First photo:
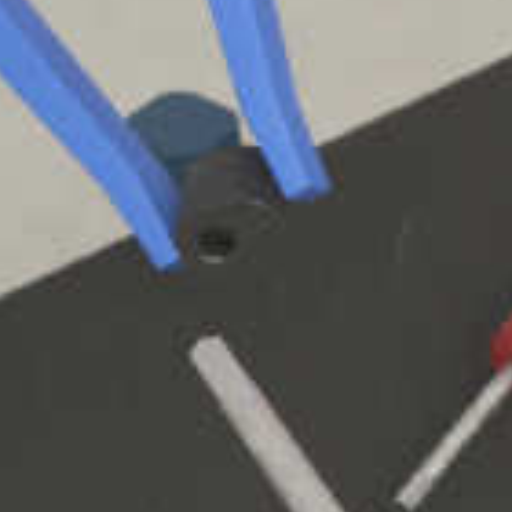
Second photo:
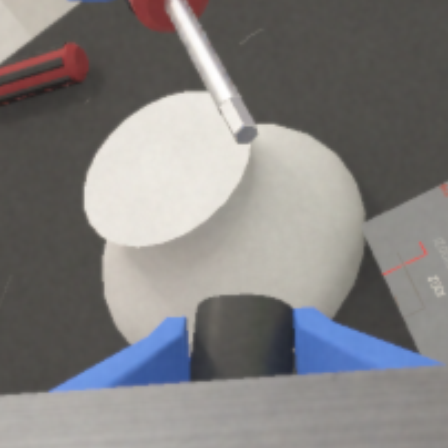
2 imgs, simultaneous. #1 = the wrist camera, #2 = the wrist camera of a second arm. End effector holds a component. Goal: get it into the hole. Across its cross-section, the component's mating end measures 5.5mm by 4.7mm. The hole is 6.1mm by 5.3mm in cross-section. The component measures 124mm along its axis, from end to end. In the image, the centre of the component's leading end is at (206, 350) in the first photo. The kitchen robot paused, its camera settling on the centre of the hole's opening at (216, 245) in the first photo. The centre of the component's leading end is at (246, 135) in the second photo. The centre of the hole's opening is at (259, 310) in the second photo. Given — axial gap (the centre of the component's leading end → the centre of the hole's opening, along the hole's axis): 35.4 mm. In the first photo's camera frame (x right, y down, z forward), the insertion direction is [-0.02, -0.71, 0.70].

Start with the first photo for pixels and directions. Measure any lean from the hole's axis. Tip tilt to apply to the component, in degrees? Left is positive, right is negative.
-28°
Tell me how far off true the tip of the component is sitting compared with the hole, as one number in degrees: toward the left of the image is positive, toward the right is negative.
28°
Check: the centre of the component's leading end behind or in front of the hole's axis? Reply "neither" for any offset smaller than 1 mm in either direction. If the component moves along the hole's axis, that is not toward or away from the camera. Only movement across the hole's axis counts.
in front
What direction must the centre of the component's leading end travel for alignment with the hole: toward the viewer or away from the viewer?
away
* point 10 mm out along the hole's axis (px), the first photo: (211, 283)
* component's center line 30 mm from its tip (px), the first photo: (304, 492)
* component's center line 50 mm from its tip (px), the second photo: (181, 14)
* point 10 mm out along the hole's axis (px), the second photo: (262, 262)
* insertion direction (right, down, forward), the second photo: [-0.11, 0.86, -0.49]
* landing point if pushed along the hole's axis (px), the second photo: (231, 295)
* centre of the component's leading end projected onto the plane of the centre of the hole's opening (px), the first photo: (223, 206)
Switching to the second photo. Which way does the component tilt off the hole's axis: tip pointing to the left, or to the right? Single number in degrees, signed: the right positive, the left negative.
22
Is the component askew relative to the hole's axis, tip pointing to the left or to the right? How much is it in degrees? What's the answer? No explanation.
right, 22°
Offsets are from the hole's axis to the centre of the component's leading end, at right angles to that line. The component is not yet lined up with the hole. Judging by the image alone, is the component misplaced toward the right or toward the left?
Toward the left
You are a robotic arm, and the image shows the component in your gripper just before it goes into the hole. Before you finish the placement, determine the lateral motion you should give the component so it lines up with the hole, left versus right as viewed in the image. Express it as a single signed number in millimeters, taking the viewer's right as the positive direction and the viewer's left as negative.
+5 mm
